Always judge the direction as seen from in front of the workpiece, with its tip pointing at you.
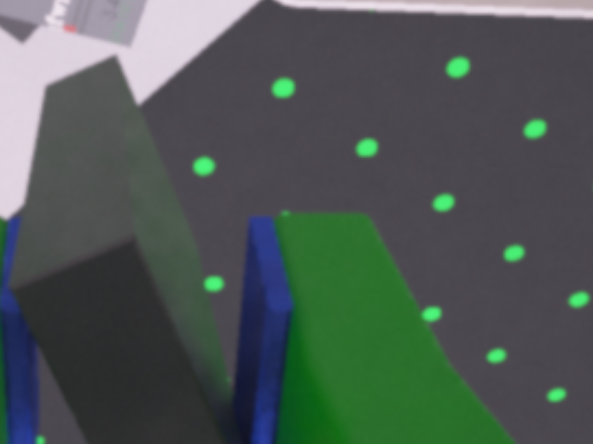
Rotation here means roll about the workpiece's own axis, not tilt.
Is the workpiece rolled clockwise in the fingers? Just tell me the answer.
Yes
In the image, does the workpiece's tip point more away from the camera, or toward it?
Away
